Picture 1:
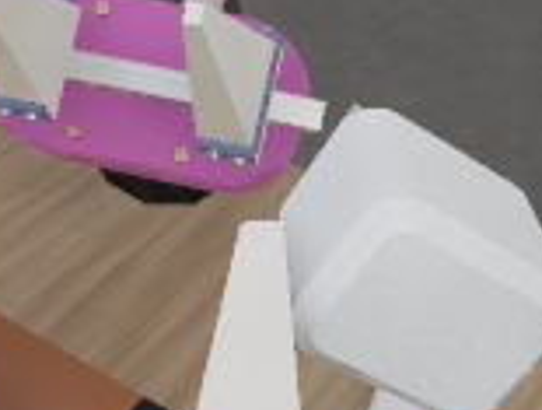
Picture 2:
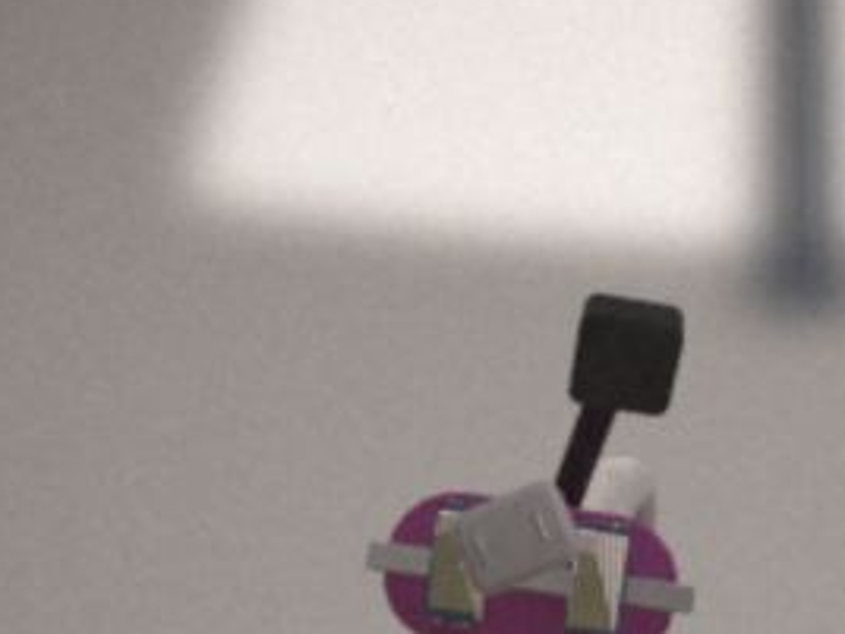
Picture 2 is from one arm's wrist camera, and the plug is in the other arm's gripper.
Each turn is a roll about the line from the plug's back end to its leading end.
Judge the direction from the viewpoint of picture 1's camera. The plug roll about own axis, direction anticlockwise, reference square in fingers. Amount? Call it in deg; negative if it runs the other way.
-31

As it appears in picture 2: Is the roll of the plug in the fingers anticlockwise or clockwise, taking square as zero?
anticlockwise

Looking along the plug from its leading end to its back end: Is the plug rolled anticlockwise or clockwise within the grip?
anticlockwise

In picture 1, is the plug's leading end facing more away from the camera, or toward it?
away
